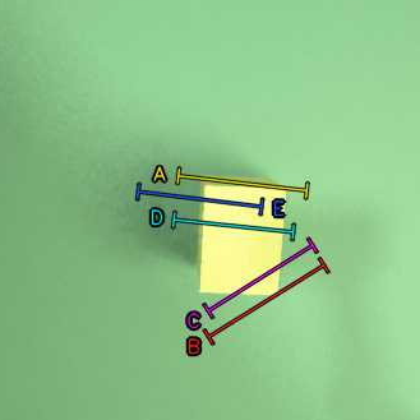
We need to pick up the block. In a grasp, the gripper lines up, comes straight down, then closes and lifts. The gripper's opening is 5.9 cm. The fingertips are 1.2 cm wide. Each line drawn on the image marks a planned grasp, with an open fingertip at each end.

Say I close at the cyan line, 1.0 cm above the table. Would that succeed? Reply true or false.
true
